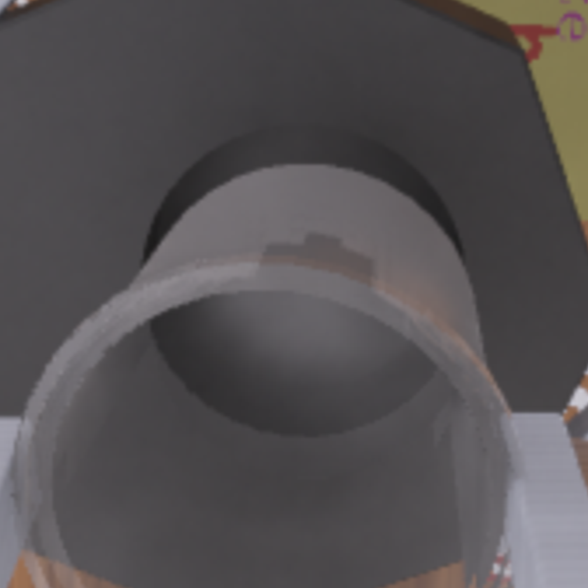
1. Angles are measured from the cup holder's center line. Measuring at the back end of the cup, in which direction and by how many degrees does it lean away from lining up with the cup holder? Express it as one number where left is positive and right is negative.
+3°

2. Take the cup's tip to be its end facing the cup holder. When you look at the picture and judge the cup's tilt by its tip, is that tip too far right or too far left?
The tip is too far right.

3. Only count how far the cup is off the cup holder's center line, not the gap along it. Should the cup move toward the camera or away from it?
away

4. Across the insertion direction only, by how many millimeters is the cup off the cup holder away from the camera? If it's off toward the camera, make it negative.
-2 mm

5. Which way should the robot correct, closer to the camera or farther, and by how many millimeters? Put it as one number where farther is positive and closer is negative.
+2 mm

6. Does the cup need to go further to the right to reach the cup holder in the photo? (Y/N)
N
